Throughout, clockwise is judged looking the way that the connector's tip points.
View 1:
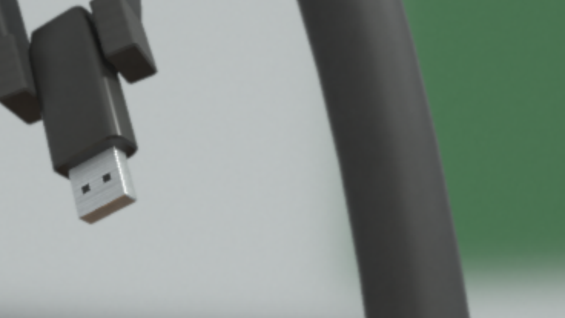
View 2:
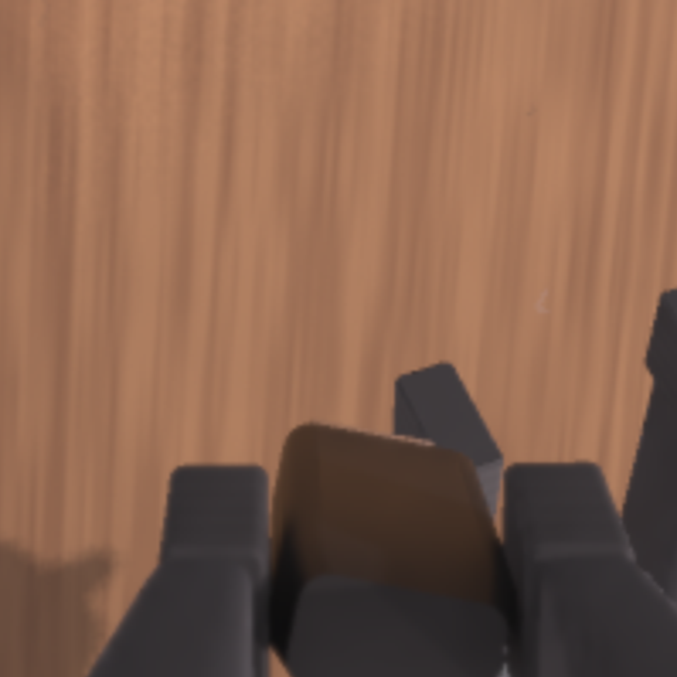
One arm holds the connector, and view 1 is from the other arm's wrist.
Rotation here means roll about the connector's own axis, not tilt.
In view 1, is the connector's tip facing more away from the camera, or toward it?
toward

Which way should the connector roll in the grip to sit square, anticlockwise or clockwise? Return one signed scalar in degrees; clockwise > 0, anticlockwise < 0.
-12

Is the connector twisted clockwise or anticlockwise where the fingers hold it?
clockwise
